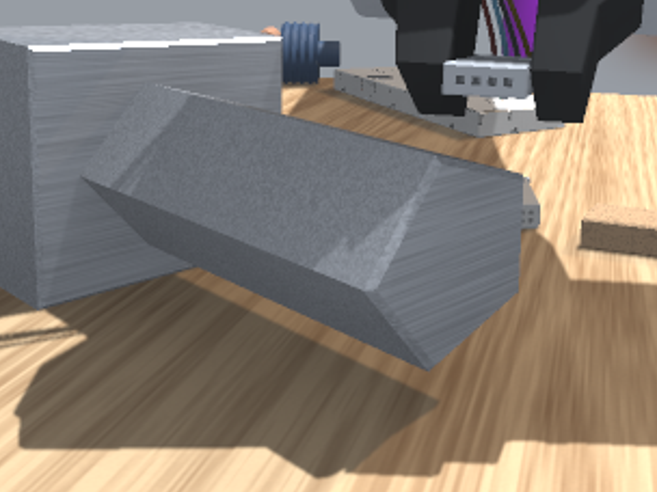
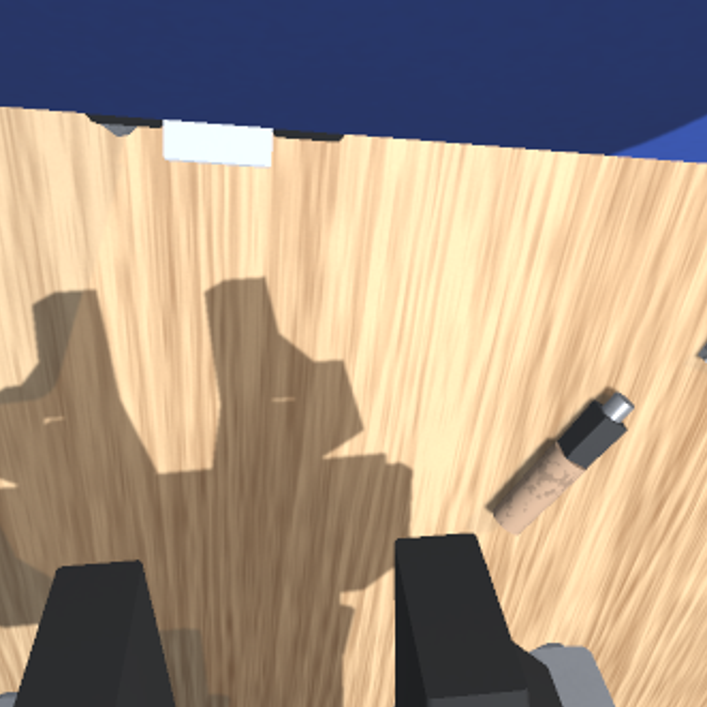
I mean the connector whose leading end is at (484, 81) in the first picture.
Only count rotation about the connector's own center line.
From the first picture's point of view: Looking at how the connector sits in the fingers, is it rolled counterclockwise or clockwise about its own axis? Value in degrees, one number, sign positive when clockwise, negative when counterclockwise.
0
